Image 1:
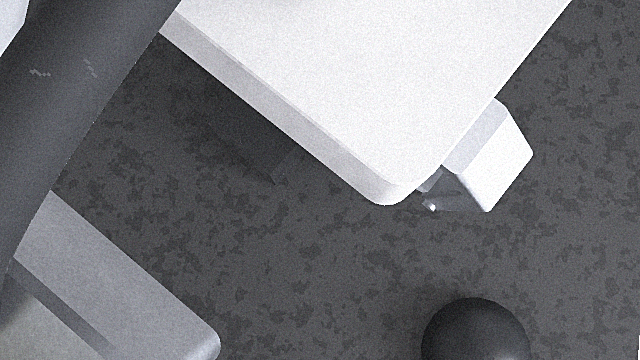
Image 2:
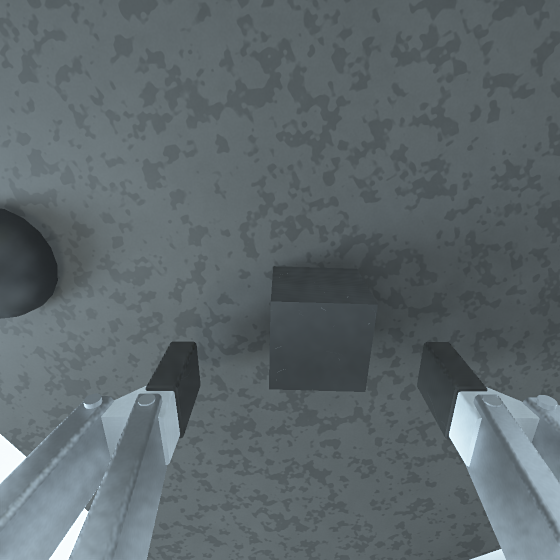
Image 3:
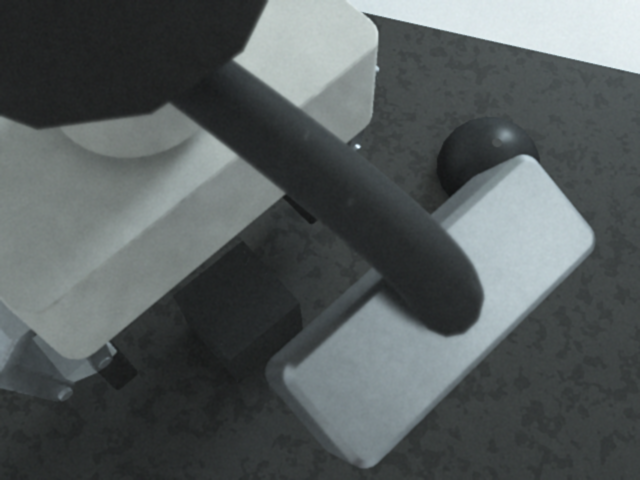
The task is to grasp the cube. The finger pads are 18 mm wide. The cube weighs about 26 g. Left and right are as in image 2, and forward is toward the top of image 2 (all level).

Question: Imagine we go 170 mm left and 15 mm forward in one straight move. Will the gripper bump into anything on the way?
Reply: Yes.
